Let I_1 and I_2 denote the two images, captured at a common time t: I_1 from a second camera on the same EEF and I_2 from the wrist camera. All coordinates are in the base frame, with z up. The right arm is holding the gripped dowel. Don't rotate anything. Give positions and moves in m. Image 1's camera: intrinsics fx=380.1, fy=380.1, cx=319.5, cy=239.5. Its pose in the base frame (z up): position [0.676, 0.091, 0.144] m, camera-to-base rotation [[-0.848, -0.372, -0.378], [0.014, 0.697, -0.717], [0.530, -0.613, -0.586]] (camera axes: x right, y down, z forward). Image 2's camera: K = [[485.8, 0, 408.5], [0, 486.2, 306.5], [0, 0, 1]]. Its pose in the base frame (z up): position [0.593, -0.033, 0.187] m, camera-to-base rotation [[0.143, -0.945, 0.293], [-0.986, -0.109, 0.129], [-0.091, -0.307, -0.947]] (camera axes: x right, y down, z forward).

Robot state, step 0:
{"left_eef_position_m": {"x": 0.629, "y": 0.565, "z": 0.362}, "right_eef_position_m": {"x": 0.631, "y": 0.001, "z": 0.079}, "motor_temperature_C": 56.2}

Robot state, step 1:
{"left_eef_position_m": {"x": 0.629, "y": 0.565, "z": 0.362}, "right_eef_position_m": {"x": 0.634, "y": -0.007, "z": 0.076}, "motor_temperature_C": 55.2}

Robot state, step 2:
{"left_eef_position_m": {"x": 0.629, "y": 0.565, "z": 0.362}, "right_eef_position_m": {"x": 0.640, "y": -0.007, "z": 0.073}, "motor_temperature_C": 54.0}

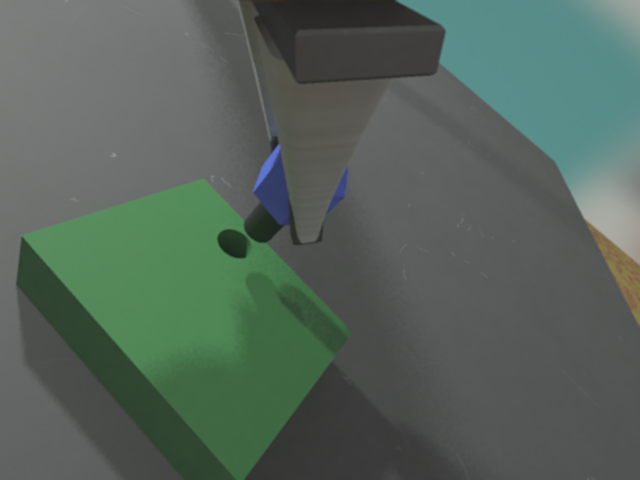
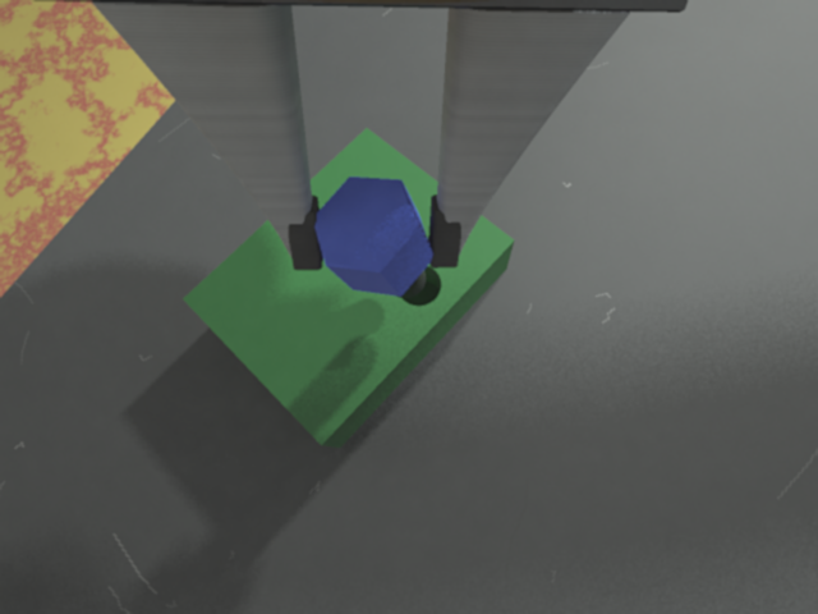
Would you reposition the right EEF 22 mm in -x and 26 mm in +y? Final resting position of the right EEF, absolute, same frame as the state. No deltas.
{"x": 0.618, "y": 0.019, "z": 0.073}

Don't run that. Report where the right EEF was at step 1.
{"x": 0.634, "y": -0.007, "z": 0.076}

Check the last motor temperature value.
54.0 C

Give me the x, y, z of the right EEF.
{"x": 0.640, "y": -0.007, "z": 0.073}

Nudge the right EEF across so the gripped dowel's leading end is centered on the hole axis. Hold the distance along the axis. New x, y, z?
{"x": 0.644, "y": -0.009, "z": 0.073}
